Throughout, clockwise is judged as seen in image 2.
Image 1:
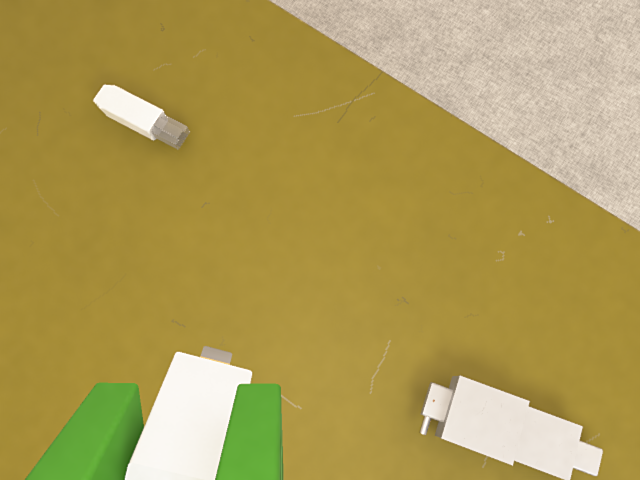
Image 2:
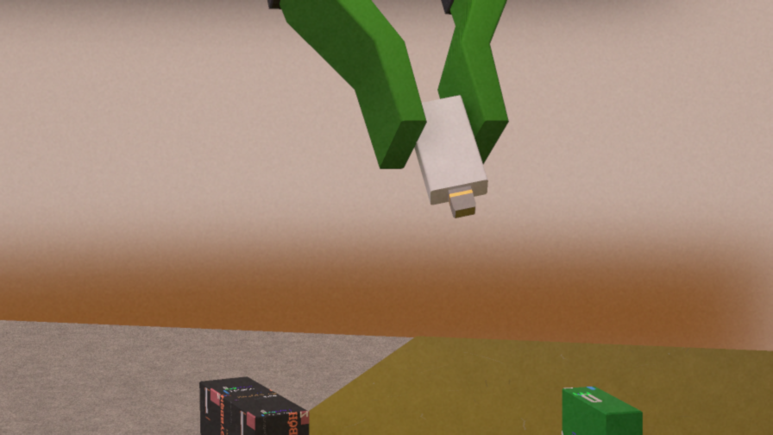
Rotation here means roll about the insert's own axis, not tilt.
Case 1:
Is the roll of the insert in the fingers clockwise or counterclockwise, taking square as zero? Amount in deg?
Counterclockwise, 17°
